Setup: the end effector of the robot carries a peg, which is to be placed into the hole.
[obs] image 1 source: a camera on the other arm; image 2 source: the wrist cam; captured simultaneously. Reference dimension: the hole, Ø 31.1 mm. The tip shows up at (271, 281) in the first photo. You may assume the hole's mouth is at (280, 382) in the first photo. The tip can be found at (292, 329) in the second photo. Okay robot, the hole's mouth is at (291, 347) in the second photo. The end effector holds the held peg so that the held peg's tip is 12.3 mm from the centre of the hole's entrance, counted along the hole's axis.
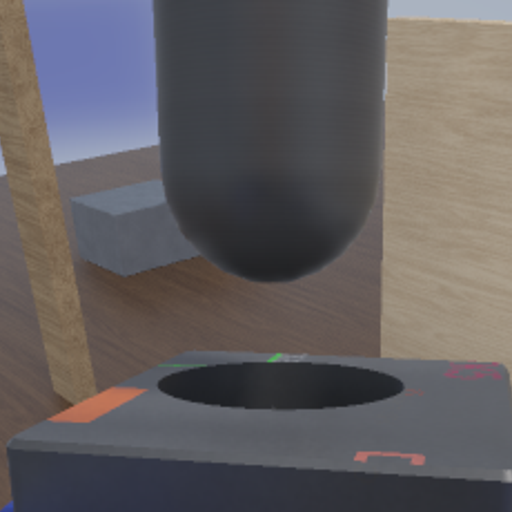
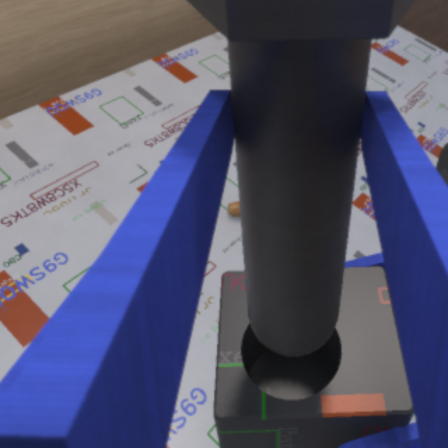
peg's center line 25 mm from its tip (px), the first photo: (270, 45)
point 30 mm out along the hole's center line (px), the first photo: (281, 118)
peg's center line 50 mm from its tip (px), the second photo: (295, 217)
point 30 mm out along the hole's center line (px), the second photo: (291, 291)
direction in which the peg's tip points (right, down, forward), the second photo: [0.00, 0.78, 0.63]
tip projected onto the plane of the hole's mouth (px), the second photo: (292, 350)
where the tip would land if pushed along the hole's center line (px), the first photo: (271, 382)

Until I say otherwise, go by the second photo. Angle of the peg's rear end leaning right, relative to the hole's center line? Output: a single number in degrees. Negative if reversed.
0

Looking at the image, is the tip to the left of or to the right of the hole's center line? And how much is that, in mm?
0 mm

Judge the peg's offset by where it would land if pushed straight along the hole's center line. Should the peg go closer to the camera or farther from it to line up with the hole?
Farther

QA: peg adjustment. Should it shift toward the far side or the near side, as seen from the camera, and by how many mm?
Far side, 1 mm
